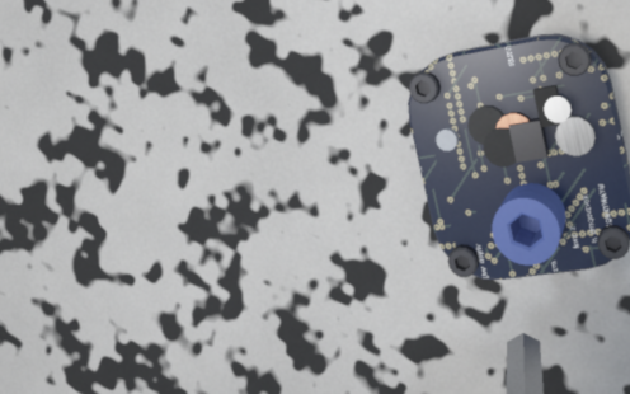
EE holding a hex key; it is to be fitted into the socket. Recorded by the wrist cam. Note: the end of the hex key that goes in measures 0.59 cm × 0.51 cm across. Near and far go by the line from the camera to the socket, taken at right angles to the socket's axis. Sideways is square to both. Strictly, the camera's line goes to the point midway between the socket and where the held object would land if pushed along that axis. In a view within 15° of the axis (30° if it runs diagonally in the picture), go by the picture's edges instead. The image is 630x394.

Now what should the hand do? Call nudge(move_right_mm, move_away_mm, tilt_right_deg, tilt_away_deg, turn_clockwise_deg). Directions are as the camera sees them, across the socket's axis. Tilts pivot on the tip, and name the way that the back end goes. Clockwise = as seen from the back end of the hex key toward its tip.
nudge(-6.9, -6.9, -13, 1, -12)
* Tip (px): (523, 348)
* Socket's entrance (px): (525, 231)
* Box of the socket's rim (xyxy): [509, 215, 541, 247]
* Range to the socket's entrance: 13.1 cm
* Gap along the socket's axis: 22 mm
